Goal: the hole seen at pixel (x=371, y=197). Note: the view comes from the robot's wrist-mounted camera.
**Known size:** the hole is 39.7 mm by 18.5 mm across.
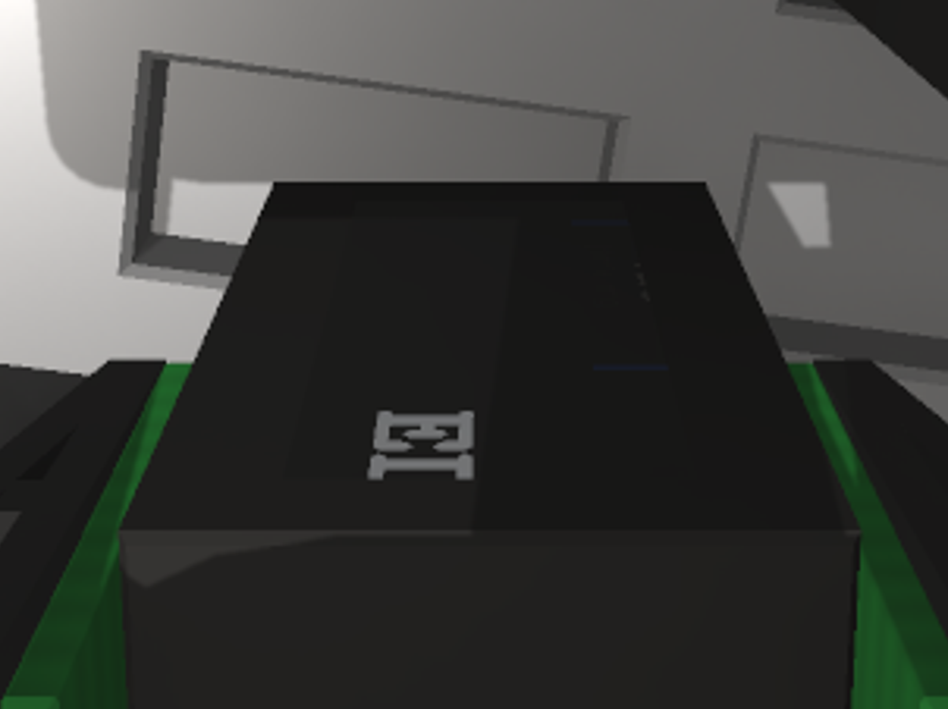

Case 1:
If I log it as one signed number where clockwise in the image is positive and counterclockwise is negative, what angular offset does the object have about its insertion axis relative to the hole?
-8°

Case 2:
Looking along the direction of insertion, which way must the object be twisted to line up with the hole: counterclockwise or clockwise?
clockwise

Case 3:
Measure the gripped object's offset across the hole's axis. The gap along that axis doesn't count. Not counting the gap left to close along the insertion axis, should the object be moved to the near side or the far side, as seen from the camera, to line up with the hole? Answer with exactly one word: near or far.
near

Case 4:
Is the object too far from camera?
Yes

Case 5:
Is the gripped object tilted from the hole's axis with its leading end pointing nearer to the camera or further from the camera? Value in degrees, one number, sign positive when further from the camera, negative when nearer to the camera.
0

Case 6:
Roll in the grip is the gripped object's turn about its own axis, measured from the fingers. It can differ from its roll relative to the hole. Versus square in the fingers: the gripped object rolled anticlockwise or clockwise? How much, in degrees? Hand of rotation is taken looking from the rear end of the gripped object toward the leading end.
0 degrees

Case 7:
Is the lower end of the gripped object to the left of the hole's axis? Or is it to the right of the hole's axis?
right
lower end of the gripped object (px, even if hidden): (489, 262)
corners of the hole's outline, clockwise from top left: (149, 61), (619, 125), (585, 328), (129, 267)
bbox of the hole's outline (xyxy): [129, 61, 619, 328]
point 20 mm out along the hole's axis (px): (348, 295)
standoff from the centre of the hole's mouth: 2.4 mm
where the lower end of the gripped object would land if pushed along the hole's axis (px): (489, 251)
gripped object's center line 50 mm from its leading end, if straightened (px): (489, 666)
